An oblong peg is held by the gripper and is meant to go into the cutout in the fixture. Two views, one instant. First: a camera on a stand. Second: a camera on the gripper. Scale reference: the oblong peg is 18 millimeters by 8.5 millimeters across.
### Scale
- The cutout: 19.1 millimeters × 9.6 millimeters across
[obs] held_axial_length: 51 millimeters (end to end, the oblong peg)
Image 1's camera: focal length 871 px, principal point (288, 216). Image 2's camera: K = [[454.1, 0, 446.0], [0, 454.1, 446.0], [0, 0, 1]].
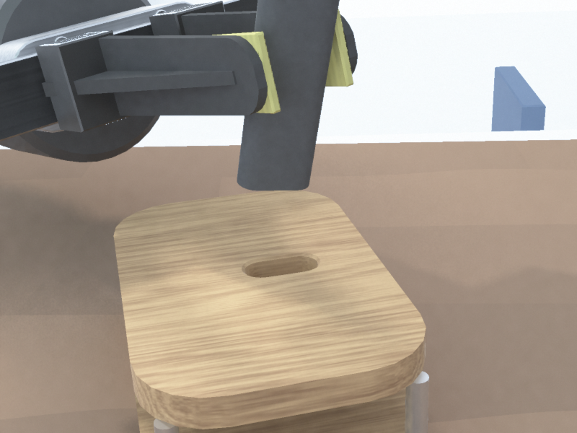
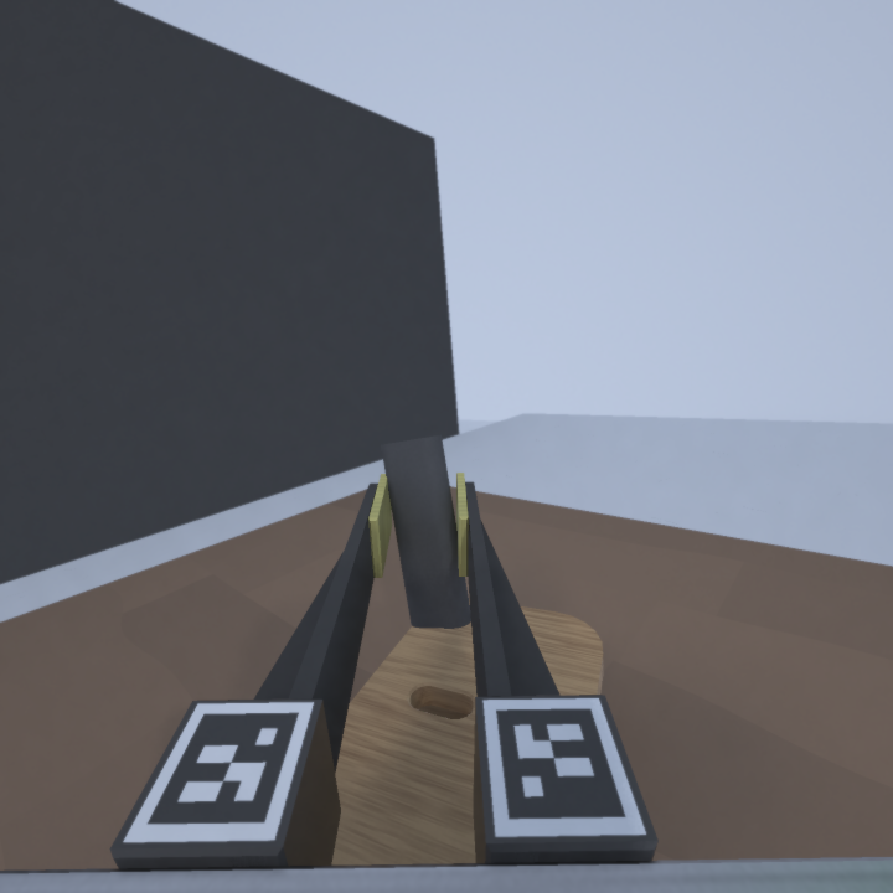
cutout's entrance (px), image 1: (281, 264)
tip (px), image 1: (273, 182)
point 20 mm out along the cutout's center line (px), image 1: (277, 192)
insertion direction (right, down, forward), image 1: [0.04, 0.91, 0.41]
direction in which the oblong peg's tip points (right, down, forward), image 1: [-0.13, 0.86, 0.50]
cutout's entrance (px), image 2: (440, 699)
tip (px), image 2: (441, 621)
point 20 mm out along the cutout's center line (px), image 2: (434, 638)
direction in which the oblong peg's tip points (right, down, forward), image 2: [0.16, 0.99, 0.03]
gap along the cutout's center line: 24 mm
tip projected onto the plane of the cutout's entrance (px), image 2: (448, 694)
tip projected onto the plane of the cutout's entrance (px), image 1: (277, 269)
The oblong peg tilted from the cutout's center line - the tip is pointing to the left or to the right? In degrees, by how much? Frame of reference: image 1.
9.9° left
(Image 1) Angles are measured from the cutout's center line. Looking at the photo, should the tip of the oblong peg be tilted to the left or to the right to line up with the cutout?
To the right.
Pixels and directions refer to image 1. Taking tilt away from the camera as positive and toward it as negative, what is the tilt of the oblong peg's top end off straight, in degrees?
-6.3°
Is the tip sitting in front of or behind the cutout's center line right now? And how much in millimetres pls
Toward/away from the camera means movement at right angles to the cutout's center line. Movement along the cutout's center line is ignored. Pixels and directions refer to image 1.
3 mm in front
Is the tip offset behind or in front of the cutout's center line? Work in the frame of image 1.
in front
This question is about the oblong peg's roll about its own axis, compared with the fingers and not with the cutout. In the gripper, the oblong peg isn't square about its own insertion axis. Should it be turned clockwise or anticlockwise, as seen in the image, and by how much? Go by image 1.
anticlockwise, 23.8°
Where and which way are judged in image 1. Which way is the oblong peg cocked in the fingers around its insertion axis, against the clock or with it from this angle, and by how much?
With the clock, 23.8°
